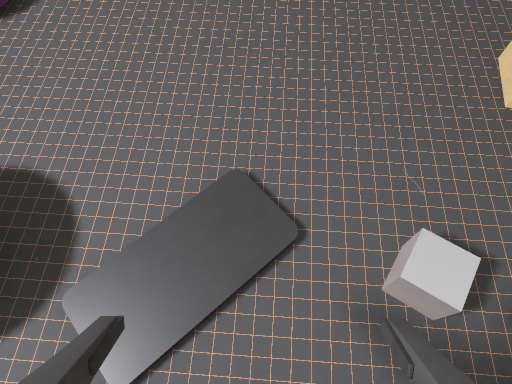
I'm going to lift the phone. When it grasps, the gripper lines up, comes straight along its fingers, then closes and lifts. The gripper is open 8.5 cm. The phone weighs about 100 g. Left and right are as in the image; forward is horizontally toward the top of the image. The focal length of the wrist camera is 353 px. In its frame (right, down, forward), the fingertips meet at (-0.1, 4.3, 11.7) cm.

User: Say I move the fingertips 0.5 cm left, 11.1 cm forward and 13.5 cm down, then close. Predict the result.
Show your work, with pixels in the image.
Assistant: Open fingertips: (197, 199) and (301, 199)
Their height above the table: 0.3 cm
Way in: a finger hits the phone at (193, 204).
Answer: A finger hits the phone on the way in.

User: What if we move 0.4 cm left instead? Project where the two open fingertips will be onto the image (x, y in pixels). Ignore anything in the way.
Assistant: (112, 321) and (369, 324)

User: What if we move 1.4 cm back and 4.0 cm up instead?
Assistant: (51, 365) and (448, 370)
